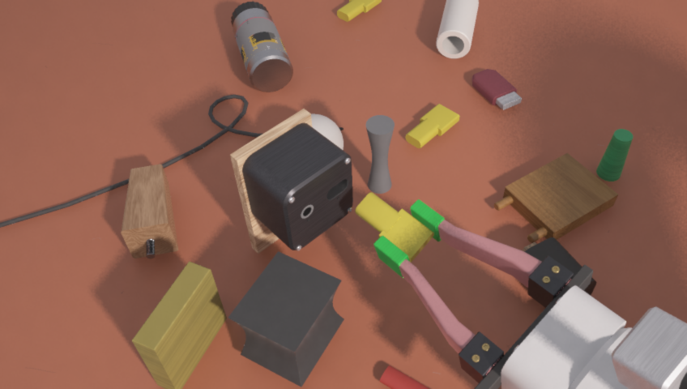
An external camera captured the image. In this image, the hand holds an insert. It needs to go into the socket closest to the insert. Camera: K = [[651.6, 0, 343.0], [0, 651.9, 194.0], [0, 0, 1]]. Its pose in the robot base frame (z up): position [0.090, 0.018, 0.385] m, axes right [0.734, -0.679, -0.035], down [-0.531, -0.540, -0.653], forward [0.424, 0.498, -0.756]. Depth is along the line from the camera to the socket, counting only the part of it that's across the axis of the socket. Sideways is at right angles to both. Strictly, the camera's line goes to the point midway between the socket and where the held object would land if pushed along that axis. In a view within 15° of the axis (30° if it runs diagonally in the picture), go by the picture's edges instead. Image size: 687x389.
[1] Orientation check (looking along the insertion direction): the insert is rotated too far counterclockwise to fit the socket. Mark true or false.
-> True
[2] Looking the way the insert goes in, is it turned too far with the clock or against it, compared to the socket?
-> Against it
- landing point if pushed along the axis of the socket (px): x=343, y=186
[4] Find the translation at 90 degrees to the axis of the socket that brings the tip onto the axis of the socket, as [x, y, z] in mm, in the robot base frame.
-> [-5.0, 0.0, 1.1]
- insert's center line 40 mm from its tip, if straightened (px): x=409, y=238
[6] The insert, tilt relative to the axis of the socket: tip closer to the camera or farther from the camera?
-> closer
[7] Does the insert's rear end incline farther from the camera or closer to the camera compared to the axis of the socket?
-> farther
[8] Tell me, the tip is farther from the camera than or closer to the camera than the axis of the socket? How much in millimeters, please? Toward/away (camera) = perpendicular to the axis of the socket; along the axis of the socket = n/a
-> farther, 3.5 mm
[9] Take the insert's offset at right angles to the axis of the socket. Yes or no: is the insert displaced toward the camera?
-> No
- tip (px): x=363, y=202
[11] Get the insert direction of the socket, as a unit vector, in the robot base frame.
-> [0.00, 1.00, 0.00]
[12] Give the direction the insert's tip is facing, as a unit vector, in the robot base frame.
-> [-0.08, 0.99, 0.13]
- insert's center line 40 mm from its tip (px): x=412, y=240
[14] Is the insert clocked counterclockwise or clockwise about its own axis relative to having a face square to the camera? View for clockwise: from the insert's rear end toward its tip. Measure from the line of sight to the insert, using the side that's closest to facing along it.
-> clockwise
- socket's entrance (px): x=337, y=189
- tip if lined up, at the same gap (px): x=357, y=205
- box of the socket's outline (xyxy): [327, 179, 347, 199]
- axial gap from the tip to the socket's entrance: 18.7 mm
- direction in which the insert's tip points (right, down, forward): [-0.74, -0.57, 0.36]
